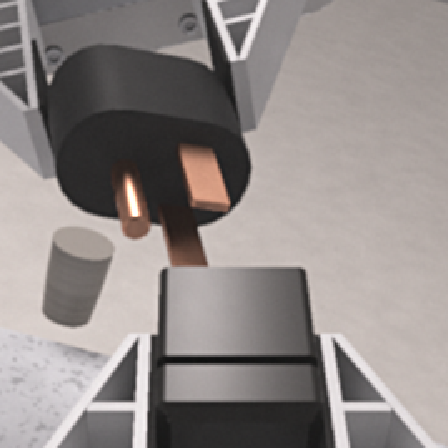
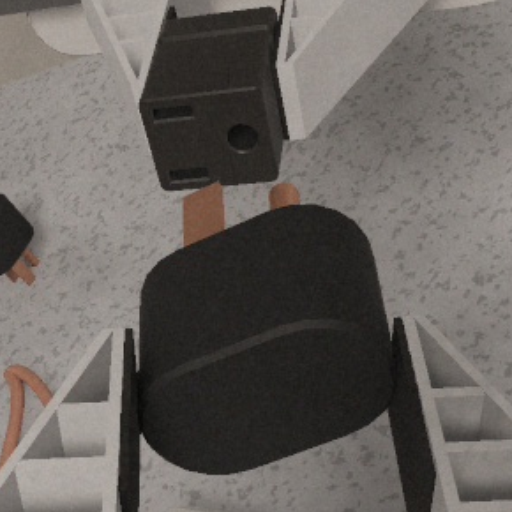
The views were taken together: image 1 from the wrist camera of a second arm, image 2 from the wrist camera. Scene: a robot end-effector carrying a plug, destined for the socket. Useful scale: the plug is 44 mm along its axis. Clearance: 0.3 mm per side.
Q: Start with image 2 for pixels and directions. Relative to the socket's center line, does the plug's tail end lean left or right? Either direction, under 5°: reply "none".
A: right

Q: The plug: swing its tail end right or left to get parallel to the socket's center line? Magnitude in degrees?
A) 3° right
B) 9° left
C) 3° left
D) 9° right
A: B

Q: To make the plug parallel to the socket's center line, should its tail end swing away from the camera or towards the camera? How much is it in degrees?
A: 3° away

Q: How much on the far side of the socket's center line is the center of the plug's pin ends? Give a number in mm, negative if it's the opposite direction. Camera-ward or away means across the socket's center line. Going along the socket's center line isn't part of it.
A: -4

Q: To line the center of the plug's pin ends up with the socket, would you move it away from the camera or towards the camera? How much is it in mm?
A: 4 mm away

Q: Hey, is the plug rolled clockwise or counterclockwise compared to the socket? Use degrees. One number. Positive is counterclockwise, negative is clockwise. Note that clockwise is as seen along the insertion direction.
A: 15
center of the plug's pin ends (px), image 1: x=170, y=234
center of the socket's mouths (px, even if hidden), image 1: x=231, y=315
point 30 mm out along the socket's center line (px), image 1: x=226, y=202
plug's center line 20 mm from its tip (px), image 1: x=154, y=169
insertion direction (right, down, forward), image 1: [0.00, 0.68, -0.73]
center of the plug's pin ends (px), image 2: x=249, y=207
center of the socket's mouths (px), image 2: x=209, y=142
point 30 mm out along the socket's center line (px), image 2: x=184, y=251
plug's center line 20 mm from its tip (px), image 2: x=256, y=288
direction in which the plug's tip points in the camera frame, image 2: [-0.02, -0.69, 0.72]
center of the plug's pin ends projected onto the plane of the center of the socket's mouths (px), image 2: x=262, y=135
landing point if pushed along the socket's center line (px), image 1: x=169, y=314
